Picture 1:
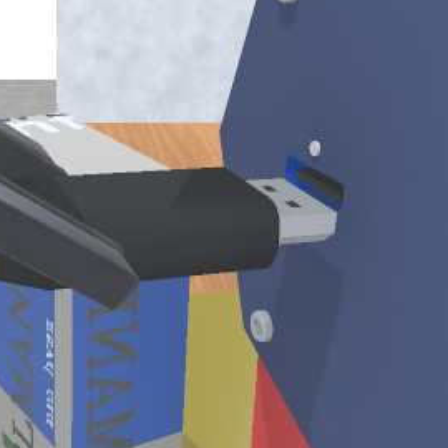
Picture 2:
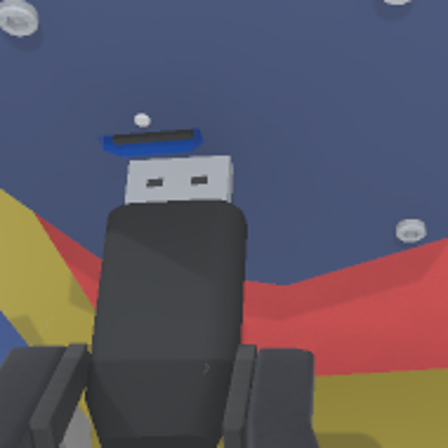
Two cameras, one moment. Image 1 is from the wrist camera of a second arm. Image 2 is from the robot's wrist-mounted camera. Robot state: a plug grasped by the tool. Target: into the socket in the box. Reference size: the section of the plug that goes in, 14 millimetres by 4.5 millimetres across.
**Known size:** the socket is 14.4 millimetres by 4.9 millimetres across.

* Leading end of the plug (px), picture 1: (307, 210)
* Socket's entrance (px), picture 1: (312, 186)
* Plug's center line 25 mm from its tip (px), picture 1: (127, 224)
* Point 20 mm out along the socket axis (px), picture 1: (177, 202)
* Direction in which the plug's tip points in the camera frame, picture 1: [0.92, -0.07, 0.38]
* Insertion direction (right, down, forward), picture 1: [0.91, -0.11, 0.39]
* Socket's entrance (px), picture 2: (152, 143)
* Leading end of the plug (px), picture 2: (183, 167)
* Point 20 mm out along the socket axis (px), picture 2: (144, 266)
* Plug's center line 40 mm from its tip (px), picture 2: (159, 427)
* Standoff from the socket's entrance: 3 mm
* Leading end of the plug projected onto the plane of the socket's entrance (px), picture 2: (184, 149)
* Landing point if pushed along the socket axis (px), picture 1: (328, 208)
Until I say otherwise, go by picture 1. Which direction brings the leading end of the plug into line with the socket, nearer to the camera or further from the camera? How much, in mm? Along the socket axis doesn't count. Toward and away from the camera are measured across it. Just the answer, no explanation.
Further, 3 mm
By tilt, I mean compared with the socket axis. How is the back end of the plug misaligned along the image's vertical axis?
Tilted up
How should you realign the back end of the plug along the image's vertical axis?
Tilt it down
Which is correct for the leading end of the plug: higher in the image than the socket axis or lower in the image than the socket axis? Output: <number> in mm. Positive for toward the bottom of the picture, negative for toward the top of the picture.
3
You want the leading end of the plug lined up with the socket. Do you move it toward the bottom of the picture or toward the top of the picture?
Up
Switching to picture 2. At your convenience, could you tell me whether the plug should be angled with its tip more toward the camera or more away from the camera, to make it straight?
Toward
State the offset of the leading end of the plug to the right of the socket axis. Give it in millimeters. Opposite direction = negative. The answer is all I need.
4
